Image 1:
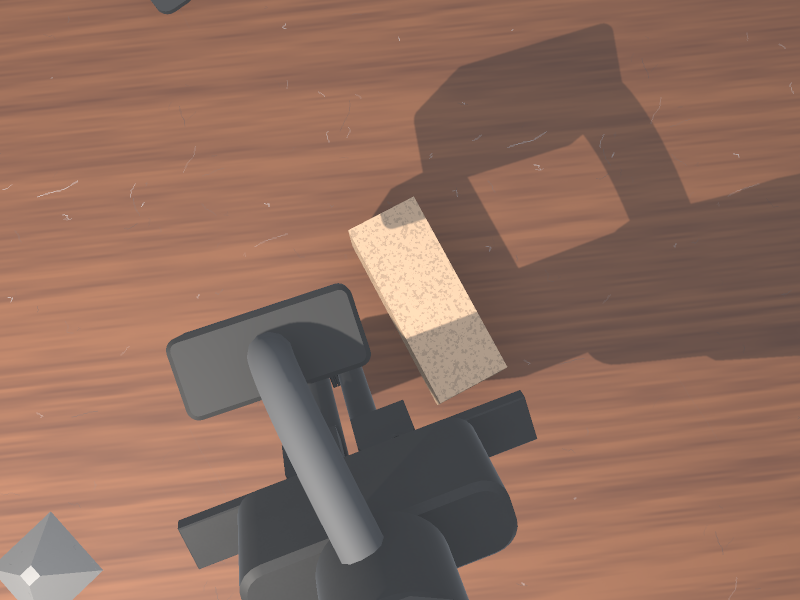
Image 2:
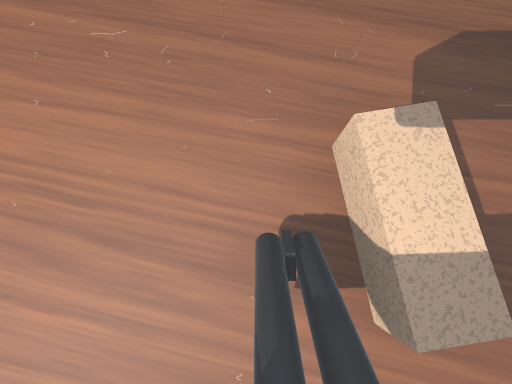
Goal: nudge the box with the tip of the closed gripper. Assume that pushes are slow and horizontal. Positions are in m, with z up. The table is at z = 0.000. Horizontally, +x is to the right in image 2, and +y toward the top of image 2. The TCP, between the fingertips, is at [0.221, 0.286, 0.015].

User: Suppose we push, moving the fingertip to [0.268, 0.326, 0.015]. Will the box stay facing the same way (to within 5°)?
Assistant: No
